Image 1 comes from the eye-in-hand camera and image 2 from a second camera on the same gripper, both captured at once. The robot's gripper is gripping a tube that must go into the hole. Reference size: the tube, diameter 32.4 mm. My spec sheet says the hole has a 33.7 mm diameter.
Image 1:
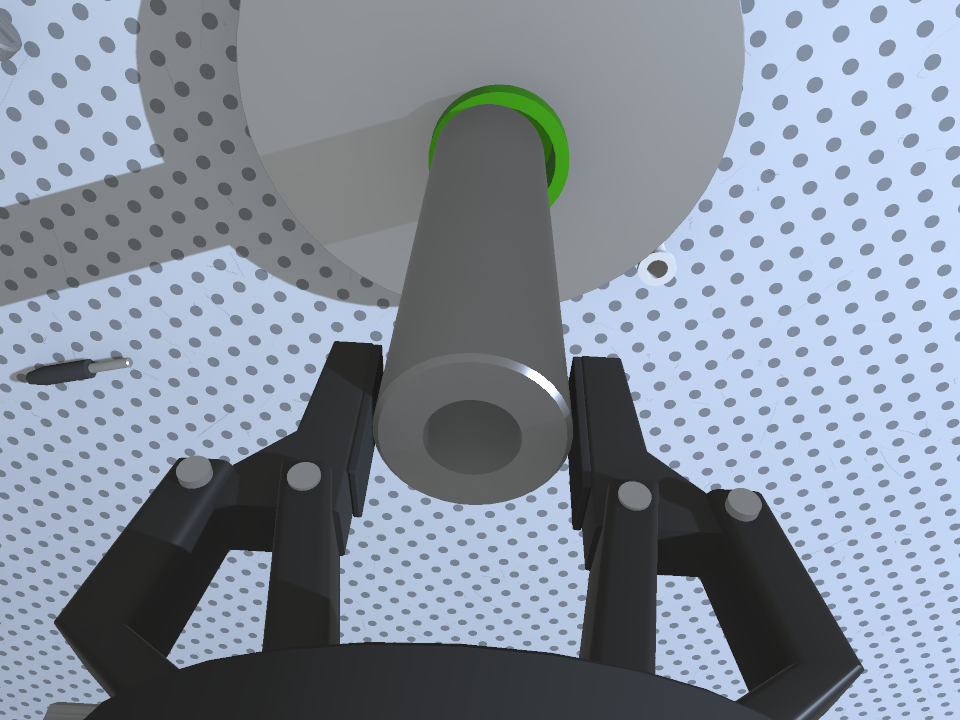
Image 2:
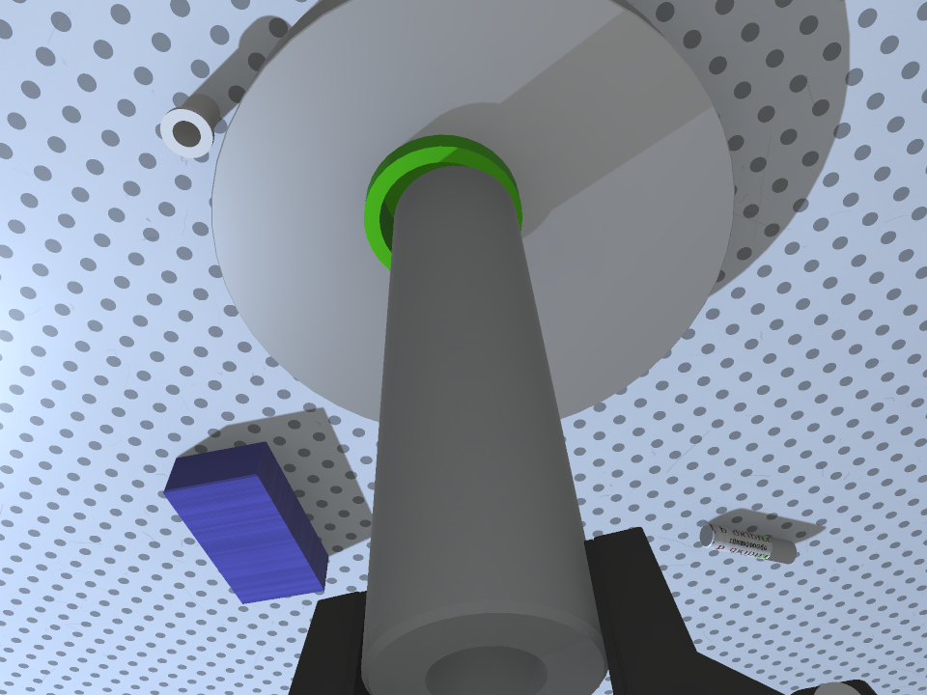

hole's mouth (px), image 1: x=498, y=164
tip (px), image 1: x=489, y=159
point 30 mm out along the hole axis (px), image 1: x=497, y=206
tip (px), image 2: x=455, y=223
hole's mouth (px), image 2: x=443, y=222
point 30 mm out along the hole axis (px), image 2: x=446, y=284
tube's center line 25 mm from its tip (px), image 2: x=459, y=274
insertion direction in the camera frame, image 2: [-0.04, -0.61, 0.79]
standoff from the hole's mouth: 0 mm
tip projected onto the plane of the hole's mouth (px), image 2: x=455, y=223
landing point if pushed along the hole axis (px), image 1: x=489, y=159
